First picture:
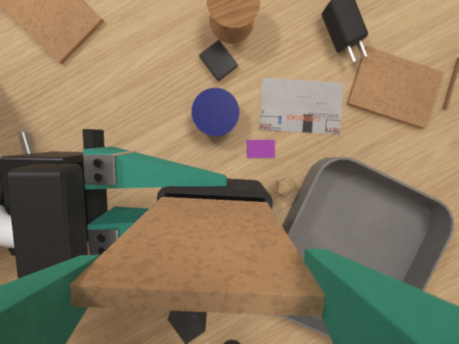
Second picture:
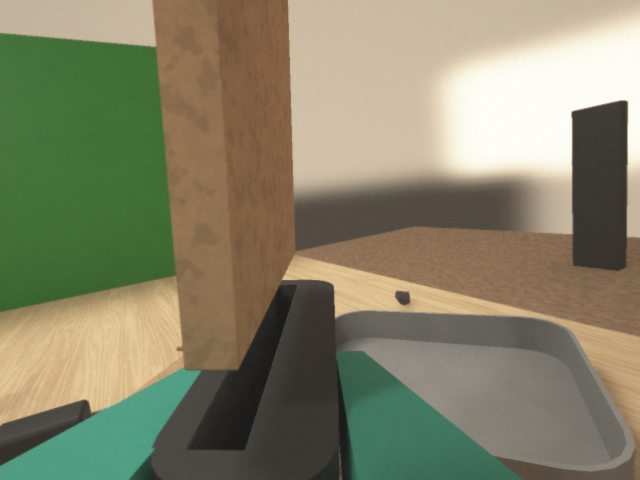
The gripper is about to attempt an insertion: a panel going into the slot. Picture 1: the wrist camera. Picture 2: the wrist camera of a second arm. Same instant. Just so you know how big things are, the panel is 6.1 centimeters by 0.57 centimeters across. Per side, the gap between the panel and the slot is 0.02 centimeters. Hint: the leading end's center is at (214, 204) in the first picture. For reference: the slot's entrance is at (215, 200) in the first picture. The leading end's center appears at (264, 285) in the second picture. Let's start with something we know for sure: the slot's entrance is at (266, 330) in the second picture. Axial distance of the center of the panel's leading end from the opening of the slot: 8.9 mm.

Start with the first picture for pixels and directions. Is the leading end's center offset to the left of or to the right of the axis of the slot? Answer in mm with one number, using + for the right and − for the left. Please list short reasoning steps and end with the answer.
Leading end at (214, 204), slot at (215, 200)
Gap along the axis ≈ 8.9 mm
Pushed straight in, it lands at (215, 200)
Its miss has a component of 0.0 px to the right
Scale that way ≈ 1.63 px/mm
Offset = 0.0 / 1.63 = 0.0 mm
=> 0.0
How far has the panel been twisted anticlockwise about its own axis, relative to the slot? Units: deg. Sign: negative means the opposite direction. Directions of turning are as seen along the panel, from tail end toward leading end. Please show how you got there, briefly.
Across its leading end, its midline runs from (161, 201) to (266, 206)
Matched to the slot, that would run from (161, 201) to (266, 206)
So it's rolled about 0°
=> 0
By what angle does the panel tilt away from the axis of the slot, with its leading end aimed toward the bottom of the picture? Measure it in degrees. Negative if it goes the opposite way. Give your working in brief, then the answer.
Leading end at (214, 204)
50 mm back along its center line: (208, 239)
If it were straight, that would be at (209, 239)
The difference has a component of 0.3 px toward the top of the picture
At about 2.47 px/mm, that's 0.3 / 2.47 = 0.1 mm
Its tail end leans asin(0.1 / 50) = 0° that way
=> 0
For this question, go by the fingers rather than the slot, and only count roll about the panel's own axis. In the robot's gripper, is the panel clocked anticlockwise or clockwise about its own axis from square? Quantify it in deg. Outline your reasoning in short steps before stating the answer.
Across its leading end, its midline runs from (161, 201) to (266, 206)
Square in the fingers, that would run from (161, 205) to (266, 203)
So it's rolled about 4° clockwise
=> Clockwise, 4 degrees
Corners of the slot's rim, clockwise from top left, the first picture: (165, 193), (265, 198), (264, 207), (164, 202)
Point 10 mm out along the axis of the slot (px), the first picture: (214, 204)
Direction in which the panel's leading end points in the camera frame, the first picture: [-0.01, -0.14, 0.99]
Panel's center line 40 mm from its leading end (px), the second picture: (254, 59)
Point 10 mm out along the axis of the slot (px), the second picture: (264, 280)
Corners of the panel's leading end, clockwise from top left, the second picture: (274, 253), (295, 253), (238, 371), (184, 371)
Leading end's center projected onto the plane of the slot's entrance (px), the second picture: (266, 330)
